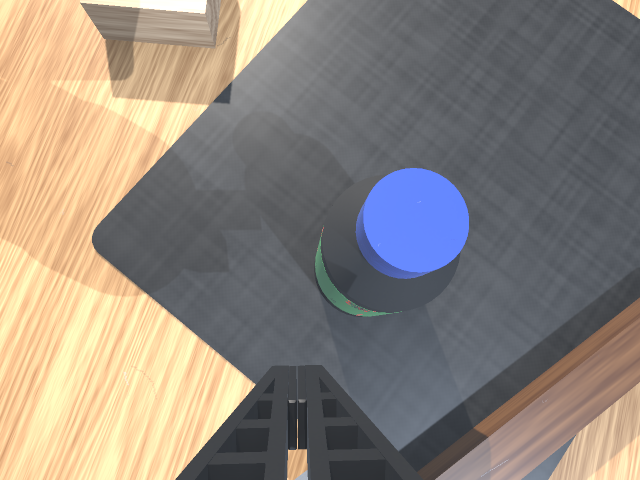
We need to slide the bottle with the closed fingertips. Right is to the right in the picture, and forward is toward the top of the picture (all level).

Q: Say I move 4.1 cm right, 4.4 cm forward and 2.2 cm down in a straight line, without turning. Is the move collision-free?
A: No
